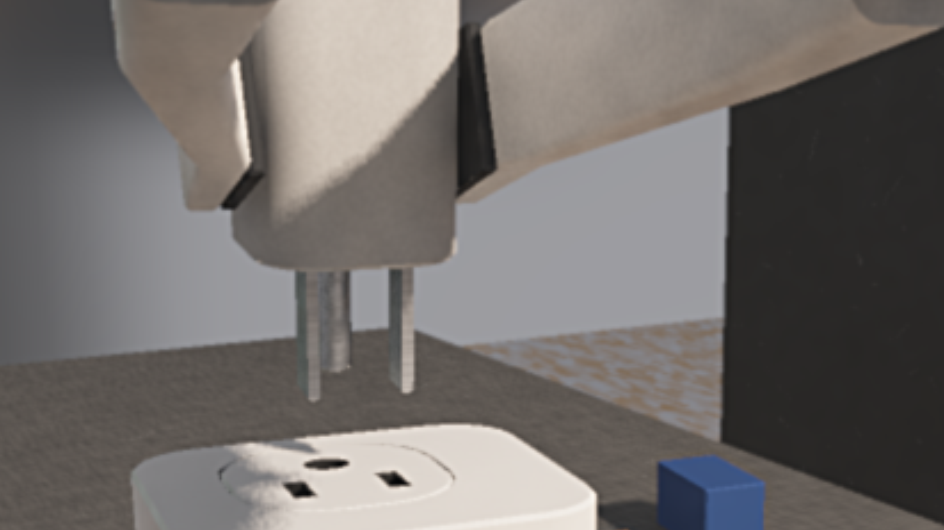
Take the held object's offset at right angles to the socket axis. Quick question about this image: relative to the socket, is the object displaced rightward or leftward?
It's displaced rightward.
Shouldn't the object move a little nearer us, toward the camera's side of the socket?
Yes
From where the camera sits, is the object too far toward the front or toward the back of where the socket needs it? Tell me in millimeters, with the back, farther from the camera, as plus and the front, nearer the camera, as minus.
+6.3 mm
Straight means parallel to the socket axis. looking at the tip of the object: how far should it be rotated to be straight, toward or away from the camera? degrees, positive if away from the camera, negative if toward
-5°
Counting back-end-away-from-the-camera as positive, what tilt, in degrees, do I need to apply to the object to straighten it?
5 degrees
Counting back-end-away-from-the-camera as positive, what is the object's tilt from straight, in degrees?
-5 degrees
